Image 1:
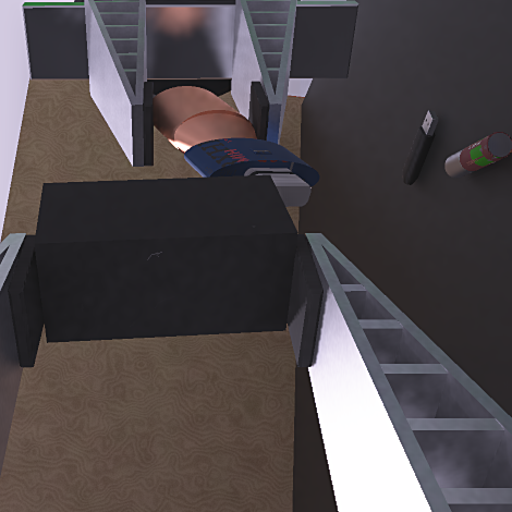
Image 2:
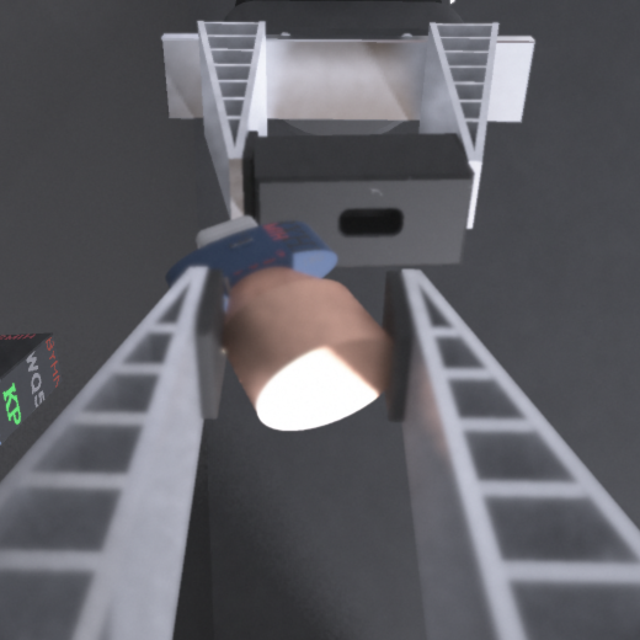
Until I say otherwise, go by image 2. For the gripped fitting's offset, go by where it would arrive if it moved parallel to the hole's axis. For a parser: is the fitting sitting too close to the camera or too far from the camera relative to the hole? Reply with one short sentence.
It is too close to the camera.
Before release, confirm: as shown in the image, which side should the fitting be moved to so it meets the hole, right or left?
Right
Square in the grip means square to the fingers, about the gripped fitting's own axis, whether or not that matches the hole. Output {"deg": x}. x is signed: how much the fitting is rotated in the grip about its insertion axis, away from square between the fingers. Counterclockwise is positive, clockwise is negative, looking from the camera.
{"deg": 11}
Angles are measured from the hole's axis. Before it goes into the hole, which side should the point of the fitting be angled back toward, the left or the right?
It should be angled back toward the right.
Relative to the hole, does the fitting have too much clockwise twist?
No.
